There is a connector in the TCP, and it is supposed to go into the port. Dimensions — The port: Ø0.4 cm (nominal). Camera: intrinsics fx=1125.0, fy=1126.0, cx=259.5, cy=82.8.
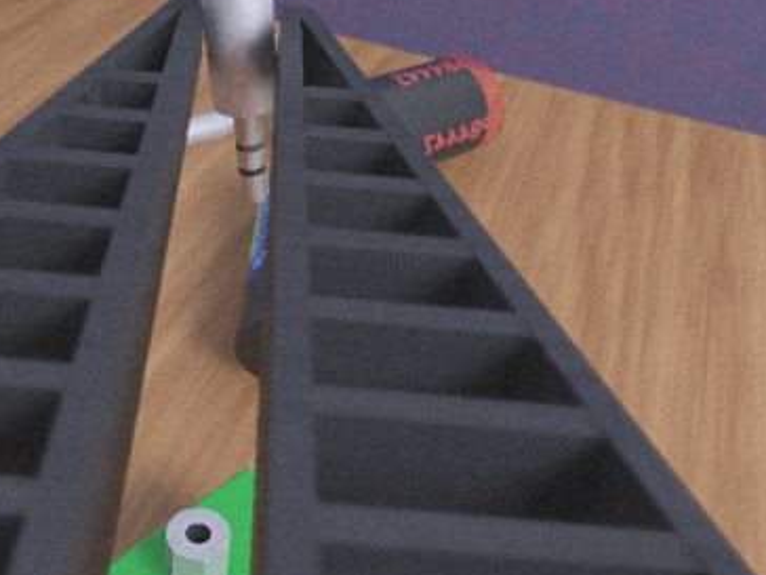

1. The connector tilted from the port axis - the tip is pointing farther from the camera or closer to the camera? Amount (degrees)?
1° farther
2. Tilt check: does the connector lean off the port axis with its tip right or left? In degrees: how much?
9° right
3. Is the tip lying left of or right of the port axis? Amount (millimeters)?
4 mm right
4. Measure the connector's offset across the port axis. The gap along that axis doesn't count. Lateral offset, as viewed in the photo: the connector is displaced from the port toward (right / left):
Right
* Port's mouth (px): [198, 533]
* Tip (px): [254, 197]
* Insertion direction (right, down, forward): [-0.08, 0.89, 0.45]
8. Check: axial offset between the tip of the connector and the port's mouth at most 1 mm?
No
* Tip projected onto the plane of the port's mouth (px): [222, 535]
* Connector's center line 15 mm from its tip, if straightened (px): [264, 93]
